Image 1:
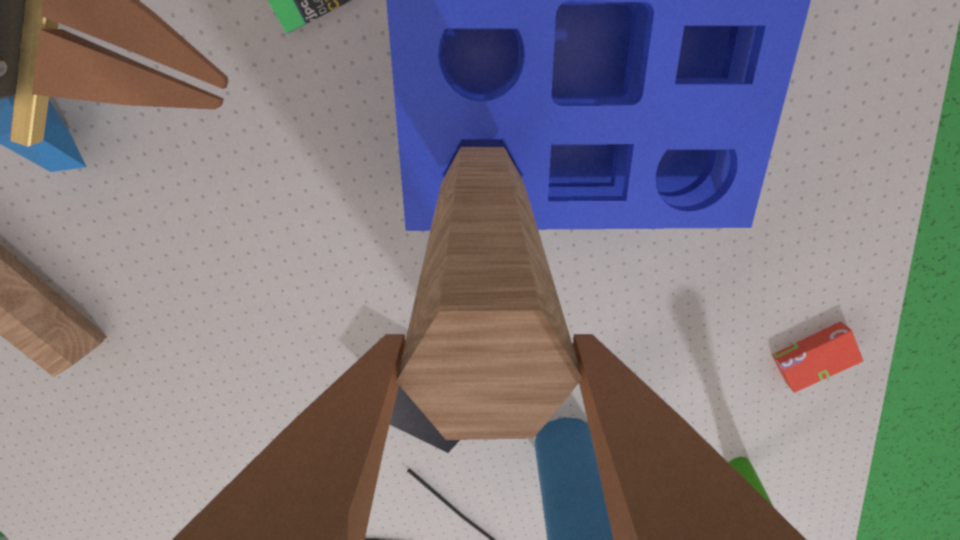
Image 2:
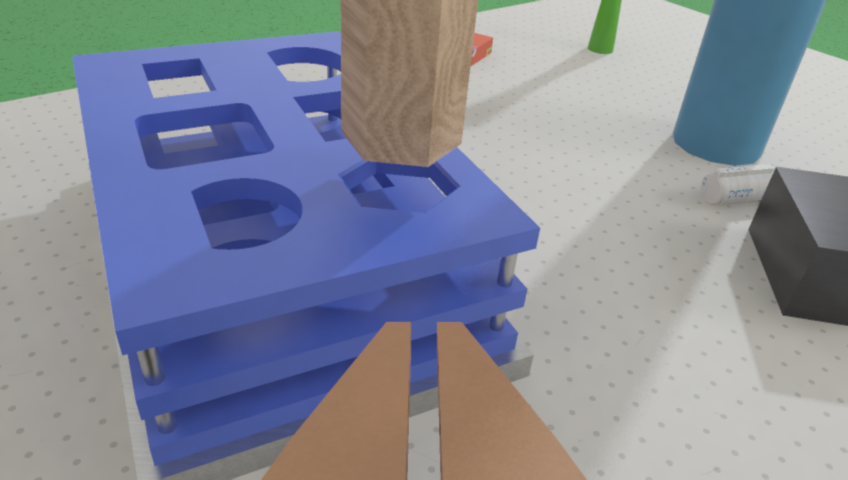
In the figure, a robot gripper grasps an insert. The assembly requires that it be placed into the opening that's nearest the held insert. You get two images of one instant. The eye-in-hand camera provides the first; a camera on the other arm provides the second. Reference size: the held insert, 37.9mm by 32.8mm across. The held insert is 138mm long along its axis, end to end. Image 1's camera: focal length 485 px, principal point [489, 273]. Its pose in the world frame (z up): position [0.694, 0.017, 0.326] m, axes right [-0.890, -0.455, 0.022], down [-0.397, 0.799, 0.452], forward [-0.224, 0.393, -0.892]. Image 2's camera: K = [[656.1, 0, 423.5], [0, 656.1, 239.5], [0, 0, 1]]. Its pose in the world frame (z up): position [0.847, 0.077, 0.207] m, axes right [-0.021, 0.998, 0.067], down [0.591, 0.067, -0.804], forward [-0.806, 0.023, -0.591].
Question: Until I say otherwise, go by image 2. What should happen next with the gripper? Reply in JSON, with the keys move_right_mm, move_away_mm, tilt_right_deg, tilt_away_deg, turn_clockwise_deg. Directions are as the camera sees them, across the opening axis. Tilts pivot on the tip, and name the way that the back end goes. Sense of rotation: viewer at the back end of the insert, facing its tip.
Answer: {"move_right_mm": 0.0, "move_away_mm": 0.0, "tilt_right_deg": 0, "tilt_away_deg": 0, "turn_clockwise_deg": 0}
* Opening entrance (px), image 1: [482, 174]
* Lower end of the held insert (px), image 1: [482, 183]
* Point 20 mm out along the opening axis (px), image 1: [482, 186]
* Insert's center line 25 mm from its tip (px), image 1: [483, 200]
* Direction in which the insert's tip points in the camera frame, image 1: [-0.02, -0.45, 0.89]
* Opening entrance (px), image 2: [399, 180]
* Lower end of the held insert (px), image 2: [401, 137]
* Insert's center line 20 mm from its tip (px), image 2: [404, 77]
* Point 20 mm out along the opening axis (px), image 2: [402, 124]
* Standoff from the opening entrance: 0.016 m
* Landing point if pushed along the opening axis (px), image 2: [399, 180]
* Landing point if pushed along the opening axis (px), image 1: [482, 174]
